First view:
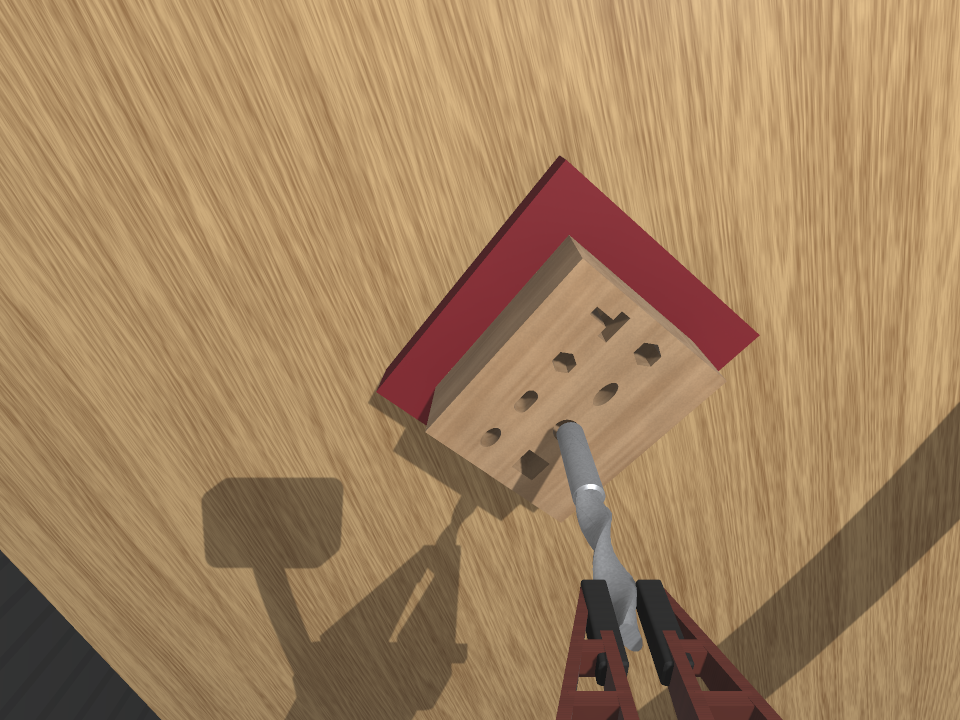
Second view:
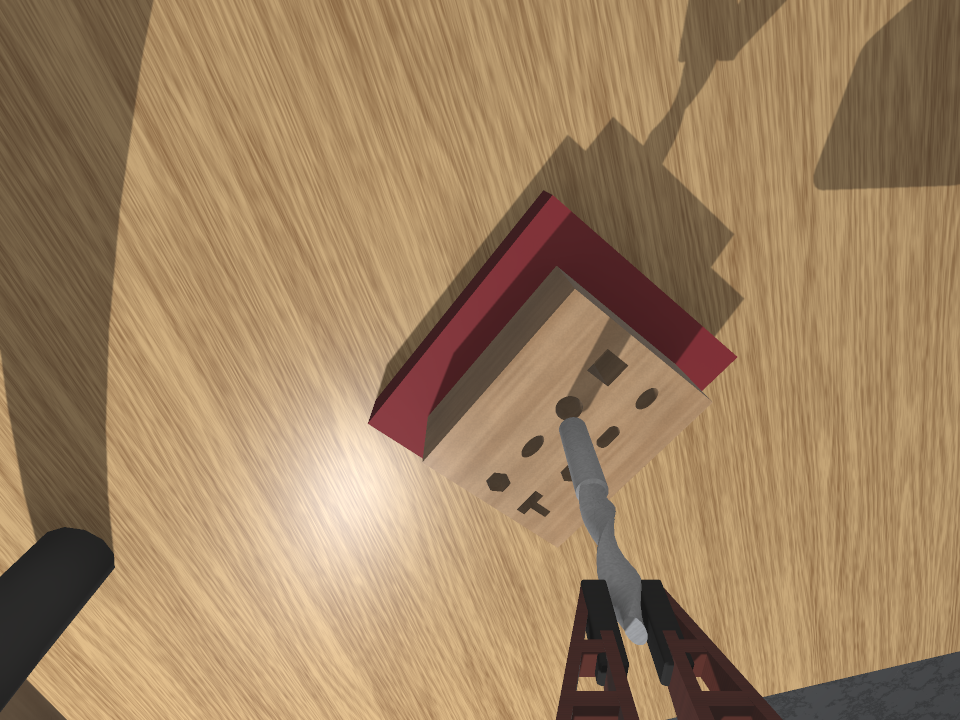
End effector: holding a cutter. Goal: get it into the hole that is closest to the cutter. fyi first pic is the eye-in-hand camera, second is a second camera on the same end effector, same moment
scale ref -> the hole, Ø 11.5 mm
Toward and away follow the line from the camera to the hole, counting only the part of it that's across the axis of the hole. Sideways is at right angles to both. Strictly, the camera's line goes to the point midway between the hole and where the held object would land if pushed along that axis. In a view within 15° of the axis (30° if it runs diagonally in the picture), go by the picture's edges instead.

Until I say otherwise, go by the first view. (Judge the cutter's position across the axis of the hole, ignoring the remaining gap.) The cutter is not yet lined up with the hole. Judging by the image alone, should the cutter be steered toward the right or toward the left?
Toward the left
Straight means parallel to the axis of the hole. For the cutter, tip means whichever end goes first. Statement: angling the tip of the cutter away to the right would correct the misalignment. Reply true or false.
true
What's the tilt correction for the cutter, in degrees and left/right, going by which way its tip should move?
2° right
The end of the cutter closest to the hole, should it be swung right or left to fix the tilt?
It should be swung right.
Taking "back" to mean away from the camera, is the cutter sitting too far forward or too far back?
too far forward
